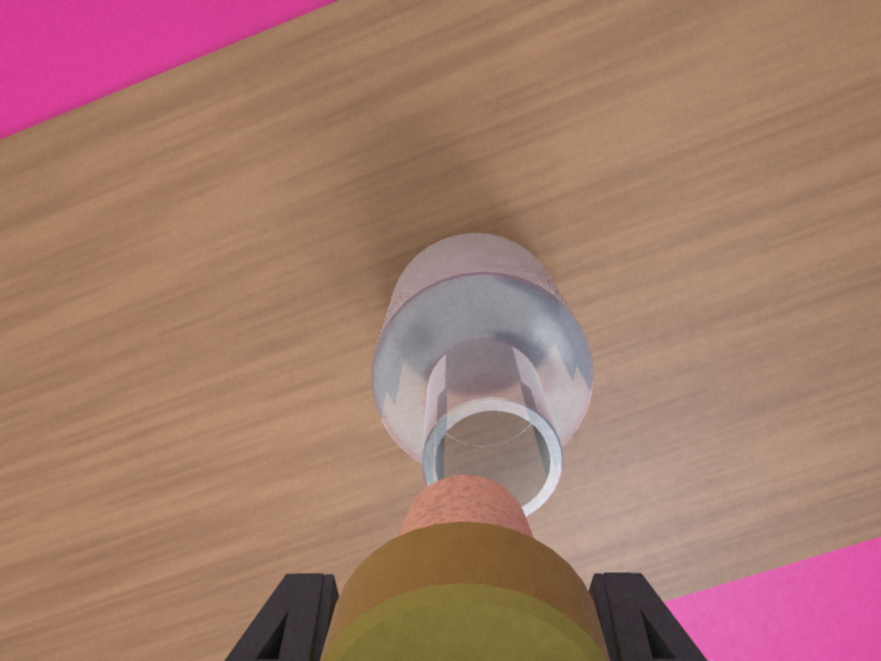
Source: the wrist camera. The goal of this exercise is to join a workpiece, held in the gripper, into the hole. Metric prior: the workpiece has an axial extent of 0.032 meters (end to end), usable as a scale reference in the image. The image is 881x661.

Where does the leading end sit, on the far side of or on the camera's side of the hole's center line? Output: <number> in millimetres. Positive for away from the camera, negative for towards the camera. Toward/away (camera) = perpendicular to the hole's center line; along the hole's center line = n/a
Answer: -7.0

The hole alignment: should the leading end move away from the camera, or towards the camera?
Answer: away

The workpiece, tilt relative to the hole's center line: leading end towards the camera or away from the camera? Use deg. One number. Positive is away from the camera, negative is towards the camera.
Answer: 2.1

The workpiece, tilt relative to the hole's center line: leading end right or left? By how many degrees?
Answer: 1.3° right

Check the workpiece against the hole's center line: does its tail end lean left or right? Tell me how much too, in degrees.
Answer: 1.3° left
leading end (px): (465, 530)
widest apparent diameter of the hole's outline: 116 px
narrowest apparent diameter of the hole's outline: 103 px
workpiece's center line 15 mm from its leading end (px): (465, 603)
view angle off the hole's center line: 28.3°
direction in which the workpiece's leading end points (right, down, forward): [0.03, -0.26, 0.97]

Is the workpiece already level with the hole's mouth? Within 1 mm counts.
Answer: no
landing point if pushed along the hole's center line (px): (461, 429)
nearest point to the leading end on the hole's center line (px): (505, 573)
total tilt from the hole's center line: 2.5°
